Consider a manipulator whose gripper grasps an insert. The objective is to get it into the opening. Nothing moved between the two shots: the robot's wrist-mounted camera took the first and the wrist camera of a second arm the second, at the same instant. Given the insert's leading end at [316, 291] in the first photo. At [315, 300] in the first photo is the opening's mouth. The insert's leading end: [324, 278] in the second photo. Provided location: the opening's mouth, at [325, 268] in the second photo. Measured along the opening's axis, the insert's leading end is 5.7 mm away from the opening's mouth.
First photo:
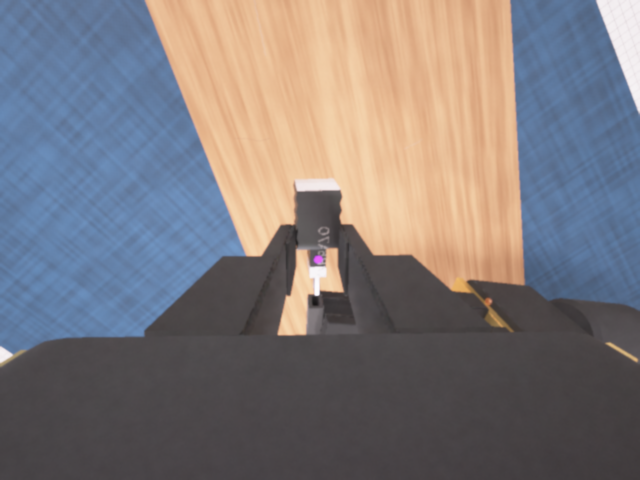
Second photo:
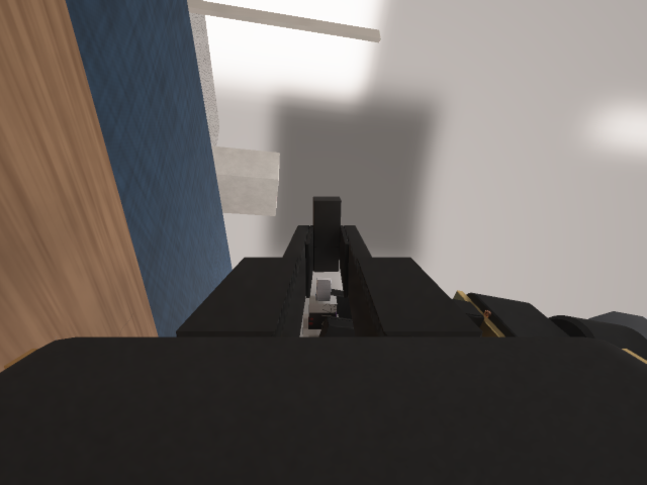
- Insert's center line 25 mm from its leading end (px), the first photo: [316, 248]
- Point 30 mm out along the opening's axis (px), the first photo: [317, 251]
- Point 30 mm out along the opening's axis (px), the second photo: [324, 317]
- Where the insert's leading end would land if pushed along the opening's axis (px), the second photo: [324, 269]
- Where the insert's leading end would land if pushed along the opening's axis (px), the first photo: [315, 299]

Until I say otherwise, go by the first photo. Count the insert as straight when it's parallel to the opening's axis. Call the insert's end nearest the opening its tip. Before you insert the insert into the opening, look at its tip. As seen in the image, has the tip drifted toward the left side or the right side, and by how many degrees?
The right side, 2 degrees

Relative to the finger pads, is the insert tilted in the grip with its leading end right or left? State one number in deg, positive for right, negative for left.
0

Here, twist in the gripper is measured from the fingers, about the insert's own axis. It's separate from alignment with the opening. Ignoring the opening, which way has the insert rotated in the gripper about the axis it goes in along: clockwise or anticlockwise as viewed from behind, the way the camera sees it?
anticlockwise

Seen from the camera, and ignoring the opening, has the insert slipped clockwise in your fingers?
No

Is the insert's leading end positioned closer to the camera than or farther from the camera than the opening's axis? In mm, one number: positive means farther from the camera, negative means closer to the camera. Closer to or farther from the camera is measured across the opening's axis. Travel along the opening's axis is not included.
0.7

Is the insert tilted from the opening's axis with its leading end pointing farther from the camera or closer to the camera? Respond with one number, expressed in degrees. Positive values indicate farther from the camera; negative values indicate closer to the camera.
-2

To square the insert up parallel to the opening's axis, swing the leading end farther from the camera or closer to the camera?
Farther
